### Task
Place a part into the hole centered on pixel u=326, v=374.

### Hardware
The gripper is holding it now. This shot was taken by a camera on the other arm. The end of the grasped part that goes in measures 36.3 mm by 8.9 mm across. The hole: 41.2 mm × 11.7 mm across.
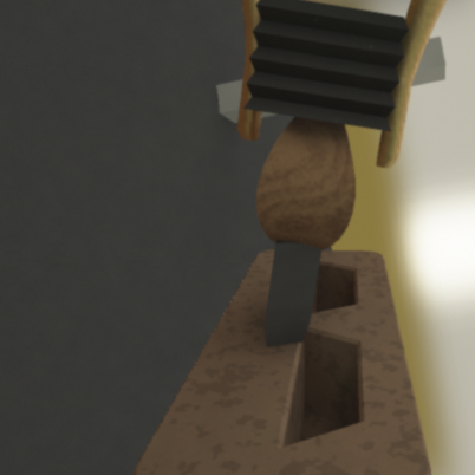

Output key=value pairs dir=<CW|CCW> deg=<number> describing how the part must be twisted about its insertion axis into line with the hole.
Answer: dir=CW deg=2

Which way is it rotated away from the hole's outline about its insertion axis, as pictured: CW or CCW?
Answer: CCW

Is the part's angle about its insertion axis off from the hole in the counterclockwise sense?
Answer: Yes.

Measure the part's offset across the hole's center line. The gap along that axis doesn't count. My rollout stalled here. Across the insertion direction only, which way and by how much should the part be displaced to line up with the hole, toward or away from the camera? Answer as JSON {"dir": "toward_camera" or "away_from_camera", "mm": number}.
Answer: {"dir": "toward_camera", "mm": 24.0}

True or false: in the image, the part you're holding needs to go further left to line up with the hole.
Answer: False

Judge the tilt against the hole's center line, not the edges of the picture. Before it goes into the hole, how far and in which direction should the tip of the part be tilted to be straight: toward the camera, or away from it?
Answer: 3° toward the camera

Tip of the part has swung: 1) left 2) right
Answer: 1
